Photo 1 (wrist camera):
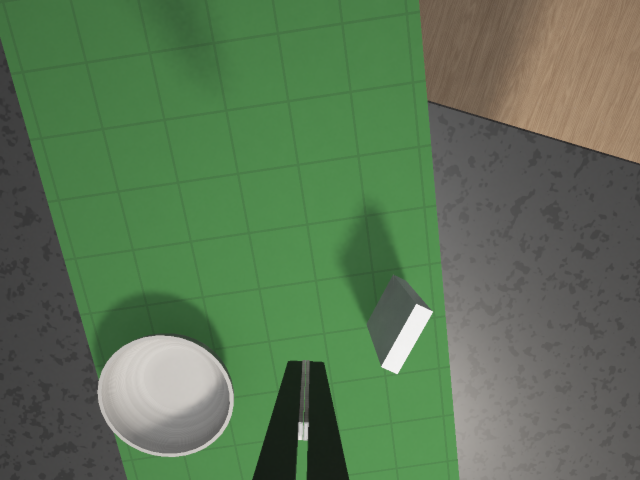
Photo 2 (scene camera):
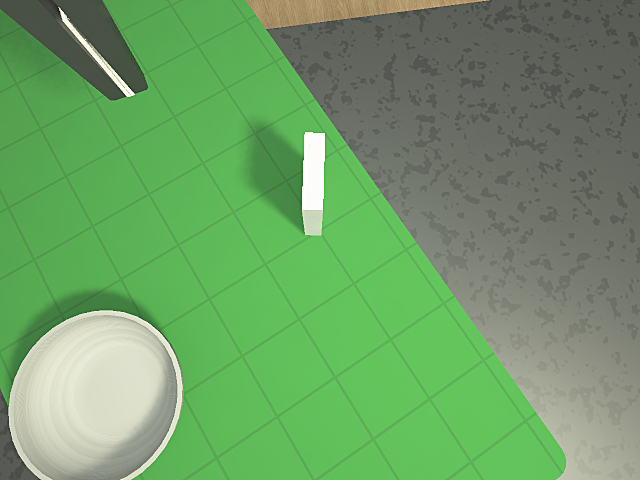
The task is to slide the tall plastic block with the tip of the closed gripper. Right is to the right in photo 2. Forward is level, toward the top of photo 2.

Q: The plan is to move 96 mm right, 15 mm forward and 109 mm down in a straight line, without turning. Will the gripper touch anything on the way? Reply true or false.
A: true
